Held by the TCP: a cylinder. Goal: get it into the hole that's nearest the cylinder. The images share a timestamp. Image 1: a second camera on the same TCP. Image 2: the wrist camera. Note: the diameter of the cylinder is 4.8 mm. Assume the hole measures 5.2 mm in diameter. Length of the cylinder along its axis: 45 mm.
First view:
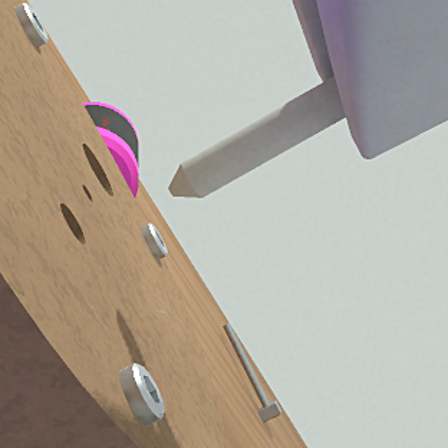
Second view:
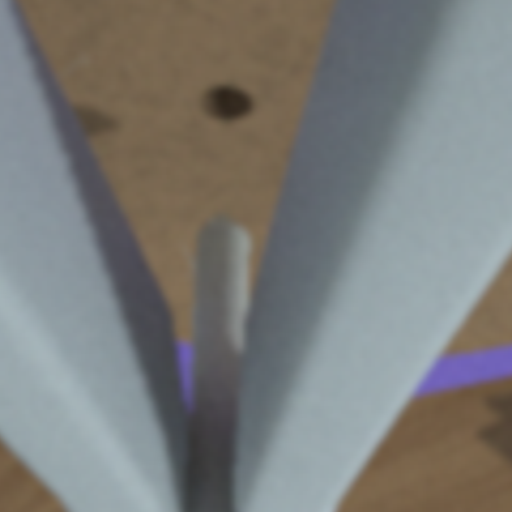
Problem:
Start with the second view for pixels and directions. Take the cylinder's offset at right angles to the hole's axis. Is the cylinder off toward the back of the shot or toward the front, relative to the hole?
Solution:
Toward the back
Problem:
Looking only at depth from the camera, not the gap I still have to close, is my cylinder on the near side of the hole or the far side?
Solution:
It's on the far side.
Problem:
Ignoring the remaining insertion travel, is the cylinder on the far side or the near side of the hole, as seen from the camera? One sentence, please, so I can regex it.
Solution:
It is on the far side.
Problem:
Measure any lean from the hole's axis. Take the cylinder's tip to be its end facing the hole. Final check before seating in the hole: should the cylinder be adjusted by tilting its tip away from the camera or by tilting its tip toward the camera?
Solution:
It should be adjusted by tilting its tip 5° toward the camera.
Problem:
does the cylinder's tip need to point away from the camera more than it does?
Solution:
no
